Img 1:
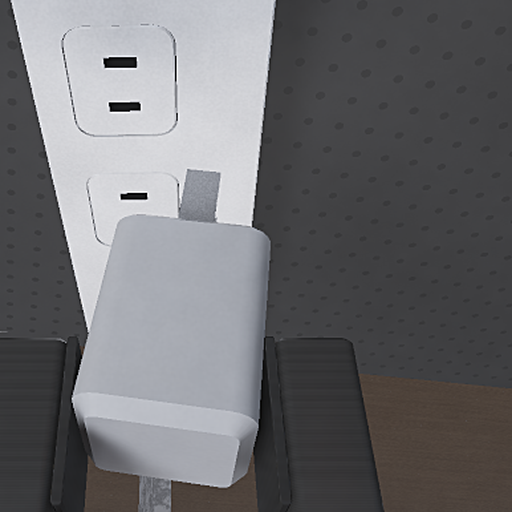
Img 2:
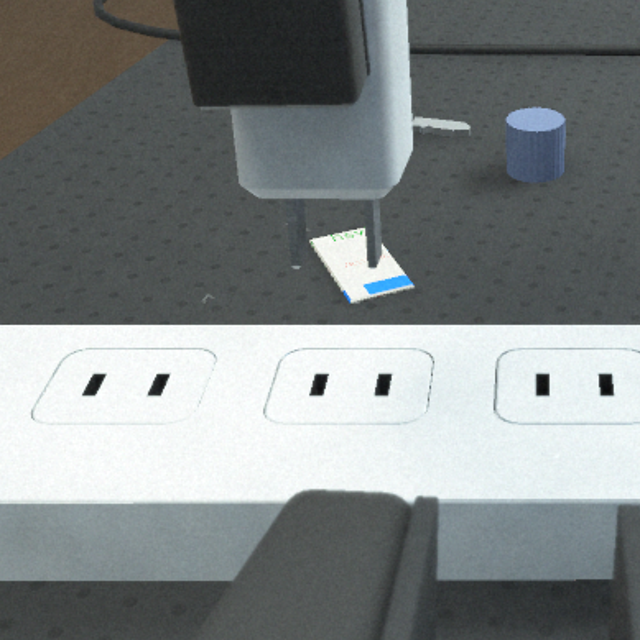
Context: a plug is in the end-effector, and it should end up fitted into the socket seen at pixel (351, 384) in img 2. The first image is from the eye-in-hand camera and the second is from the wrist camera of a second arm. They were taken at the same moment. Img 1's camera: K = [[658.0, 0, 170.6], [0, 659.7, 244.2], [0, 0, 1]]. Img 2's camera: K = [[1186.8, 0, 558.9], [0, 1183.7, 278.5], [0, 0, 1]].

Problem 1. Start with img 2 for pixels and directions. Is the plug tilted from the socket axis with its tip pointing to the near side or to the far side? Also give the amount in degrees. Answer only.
near side, 8°

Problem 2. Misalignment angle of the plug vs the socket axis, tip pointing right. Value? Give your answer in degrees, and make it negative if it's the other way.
-1
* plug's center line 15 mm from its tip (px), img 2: (331, 177)
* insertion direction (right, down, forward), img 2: [-0.01, 0.85, 0.52]
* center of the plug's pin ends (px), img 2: (337, 262)
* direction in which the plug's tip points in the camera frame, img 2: [0.00, 0.92, 0.40]
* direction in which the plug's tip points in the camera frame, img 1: [0.15, -0.77, 0.62]
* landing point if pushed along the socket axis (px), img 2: (355, 441)
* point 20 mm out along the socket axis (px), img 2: (342, 299)

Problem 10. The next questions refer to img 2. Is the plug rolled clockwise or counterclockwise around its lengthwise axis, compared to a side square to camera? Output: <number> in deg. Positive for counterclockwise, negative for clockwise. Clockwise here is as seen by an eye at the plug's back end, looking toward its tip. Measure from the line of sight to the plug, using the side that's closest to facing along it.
-12
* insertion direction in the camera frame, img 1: [0.00, -0.78, 0.63]
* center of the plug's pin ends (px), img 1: (202, 195)
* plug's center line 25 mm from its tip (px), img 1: (185, 302)
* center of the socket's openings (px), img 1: (122, 85)

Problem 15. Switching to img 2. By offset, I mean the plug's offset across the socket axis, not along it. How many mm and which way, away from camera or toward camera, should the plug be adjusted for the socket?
18.0 mm away from the camera.

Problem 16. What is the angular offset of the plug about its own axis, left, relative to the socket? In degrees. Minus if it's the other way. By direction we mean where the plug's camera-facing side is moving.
1

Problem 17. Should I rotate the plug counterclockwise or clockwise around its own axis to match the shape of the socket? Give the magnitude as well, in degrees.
counterclockwise, 1°
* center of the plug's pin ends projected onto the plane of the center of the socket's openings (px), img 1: (197, 72)
